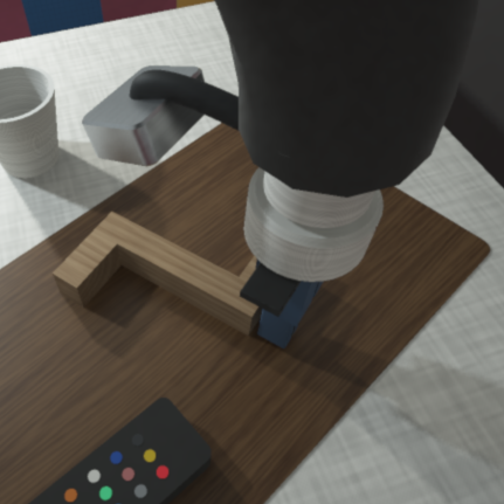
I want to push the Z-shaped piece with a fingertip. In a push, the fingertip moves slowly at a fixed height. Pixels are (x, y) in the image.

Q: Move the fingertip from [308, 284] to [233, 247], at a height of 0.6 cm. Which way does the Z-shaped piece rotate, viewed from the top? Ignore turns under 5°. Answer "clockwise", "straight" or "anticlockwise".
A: anticlockwise
